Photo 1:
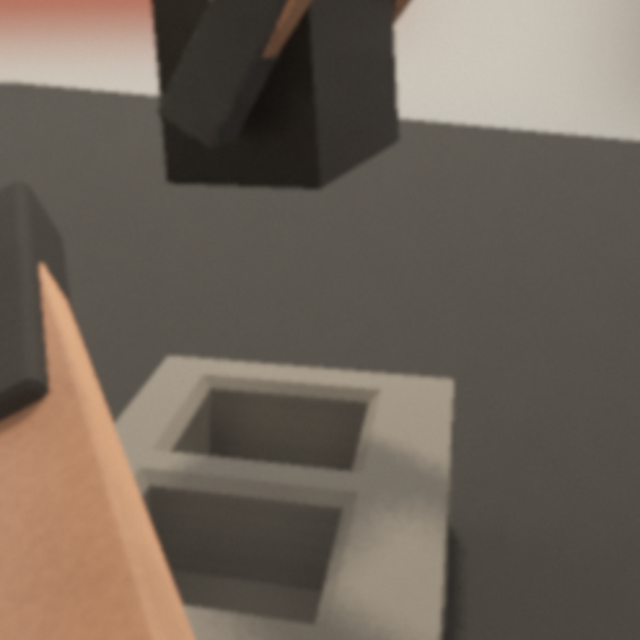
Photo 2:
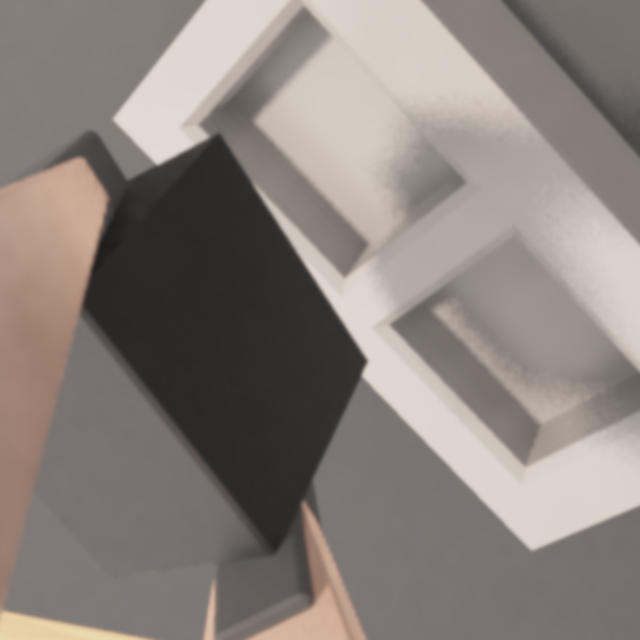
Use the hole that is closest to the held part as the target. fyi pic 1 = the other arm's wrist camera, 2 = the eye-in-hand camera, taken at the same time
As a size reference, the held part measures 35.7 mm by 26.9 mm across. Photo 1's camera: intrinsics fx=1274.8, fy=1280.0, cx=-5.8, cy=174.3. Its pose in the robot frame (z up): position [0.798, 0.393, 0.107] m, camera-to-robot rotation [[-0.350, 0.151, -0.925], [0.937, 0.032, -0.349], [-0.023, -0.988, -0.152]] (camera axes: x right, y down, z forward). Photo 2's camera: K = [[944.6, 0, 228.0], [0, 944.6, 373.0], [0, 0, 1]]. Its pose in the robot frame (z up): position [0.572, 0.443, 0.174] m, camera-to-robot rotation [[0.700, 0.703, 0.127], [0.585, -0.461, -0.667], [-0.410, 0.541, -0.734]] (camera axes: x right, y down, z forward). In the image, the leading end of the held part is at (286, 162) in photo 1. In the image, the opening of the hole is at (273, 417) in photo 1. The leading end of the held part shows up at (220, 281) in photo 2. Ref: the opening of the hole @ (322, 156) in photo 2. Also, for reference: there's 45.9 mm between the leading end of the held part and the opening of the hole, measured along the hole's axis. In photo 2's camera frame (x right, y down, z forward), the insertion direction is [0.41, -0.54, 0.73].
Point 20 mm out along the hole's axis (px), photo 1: (274, 308)
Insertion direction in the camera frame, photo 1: [0.02, 0.99, 0.15]
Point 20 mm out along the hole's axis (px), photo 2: (278, 205)
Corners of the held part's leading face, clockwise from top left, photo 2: (80, 208), (220, 135), (365, 356), (221, 397)
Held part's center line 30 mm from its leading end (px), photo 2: (114, 430)
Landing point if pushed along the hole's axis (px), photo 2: (333, 154)
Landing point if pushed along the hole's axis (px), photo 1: (283, 420)
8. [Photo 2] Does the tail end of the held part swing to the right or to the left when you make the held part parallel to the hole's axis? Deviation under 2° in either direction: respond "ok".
ok
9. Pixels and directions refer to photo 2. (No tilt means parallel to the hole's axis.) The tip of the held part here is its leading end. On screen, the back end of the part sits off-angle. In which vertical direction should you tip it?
Up
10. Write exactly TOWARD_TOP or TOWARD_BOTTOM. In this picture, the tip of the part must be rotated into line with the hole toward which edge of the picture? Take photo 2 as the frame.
TOWARD_BOTTOM
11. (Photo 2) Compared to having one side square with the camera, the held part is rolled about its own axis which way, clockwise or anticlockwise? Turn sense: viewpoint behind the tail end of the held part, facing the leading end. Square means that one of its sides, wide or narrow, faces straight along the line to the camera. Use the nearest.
Clockwise
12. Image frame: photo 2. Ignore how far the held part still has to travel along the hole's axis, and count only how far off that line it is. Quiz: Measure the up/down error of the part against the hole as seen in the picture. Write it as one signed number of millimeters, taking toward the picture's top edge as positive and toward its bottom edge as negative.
+1 mm
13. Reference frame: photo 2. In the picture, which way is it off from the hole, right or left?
right
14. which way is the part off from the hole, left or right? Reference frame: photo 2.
right
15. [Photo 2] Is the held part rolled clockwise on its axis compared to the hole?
Yes
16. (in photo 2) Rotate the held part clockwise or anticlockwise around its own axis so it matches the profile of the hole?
Anticlockwise
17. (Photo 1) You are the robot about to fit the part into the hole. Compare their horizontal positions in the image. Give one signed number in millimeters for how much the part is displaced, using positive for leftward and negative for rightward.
-2 mm
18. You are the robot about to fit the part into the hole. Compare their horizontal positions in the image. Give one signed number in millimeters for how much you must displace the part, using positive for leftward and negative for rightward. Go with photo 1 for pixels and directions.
+2 mm
